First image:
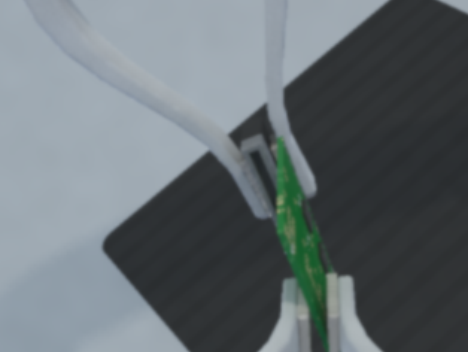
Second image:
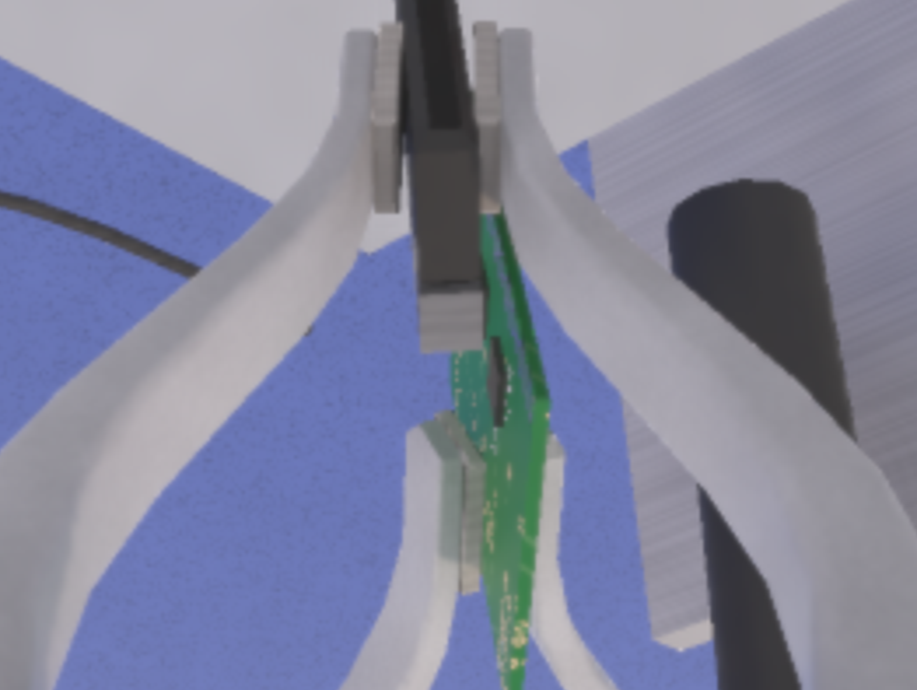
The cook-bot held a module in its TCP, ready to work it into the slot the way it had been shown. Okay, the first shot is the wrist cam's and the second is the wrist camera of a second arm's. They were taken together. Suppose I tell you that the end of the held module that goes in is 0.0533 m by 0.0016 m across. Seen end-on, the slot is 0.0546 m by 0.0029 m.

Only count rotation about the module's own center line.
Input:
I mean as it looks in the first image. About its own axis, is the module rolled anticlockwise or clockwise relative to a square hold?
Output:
anticlockwise
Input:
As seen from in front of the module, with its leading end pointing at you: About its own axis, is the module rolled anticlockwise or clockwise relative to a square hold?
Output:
clockwise
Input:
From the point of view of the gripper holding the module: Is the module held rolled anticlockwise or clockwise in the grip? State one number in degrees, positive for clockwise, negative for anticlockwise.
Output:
-15
